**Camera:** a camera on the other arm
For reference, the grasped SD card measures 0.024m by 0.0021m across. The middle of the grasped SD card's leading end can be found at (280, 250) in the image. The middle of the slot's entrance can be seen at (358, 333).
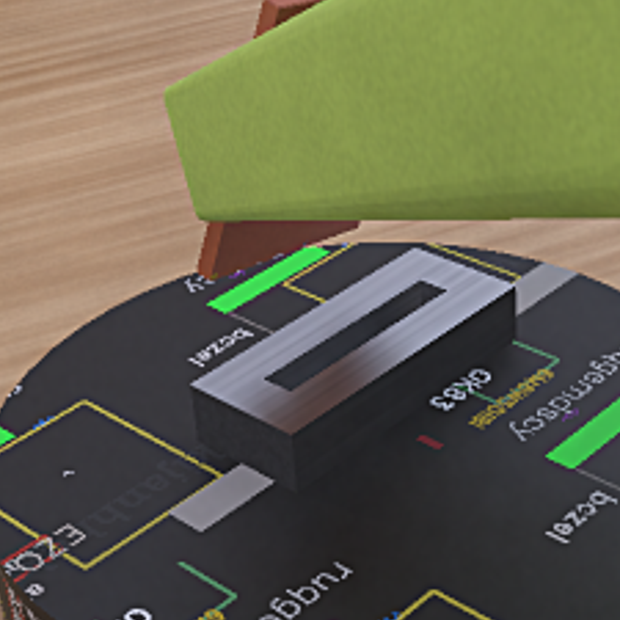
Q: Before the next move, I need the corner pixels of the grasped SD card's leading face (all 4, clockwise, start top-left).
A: (195, 272), (344, 220), (357, 229), (209, 283)

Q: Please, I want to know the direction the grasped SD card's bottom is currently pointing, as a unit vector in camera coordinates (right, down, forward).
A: [-0.23, 0.81, 0.54]

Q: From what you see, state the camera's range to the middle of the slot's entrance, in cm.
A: 17.9 cm

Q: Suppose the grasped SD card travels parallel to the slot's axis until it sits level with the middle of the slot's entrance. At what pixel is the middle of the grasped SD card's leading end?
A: (286, 316)

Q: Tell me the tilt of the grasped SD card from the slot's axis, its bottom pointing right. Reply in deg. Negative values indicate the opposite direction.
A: -18

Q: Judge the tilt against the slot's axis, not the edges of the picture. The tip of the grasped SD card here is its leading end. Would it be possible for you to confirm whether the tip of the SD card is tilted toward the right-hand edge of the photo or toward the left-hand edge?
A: It is tilted toward the left-hand edge.

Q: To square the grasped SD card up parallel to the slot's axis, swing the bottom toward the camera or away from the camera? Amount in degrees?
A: Toward, 4°

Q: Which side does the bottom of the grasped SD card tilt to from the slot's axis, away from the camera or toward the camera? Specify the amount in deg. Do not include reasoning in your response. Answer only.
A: Away, 4°

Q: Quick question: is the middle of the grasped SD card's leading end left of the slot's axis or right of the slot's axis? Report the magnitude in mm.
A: Left, 7.9 mm

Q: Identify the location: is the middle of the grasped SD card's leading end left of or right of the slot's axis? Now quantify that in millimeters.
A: Left, 7.9 mm

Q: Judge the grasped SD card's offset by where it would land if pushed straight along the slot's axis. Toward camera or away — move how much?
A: 4.8 mm toward the camera.

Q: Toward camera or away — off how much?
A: 4.8 mm away from the camera.
